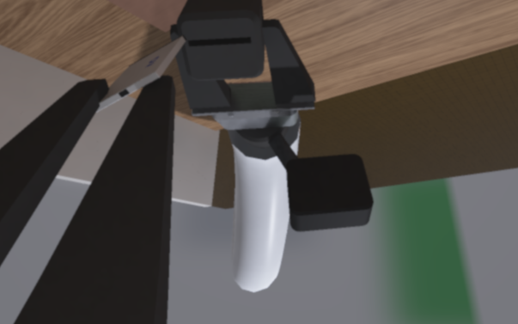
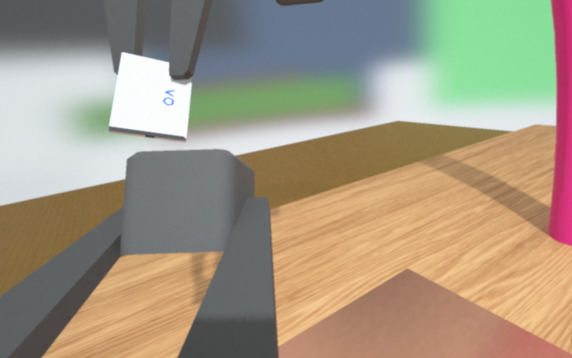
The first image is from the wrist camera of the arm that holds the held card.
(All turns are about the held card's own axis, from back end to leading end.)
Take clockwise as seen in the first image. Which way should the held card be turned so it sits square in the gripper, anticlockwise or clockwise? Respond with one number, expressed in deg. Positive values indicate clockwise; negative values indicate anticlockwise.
27

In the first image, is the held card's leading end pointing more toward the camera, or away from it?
away

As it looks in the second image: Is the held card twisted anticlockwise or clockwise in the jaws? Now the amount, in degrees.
27° clockwise

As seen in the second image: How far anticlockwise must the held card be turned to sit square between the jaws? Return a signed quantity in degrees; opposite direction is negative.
27

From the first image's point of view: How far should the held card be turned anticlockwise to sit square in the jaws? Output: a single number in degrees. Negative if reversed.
-27
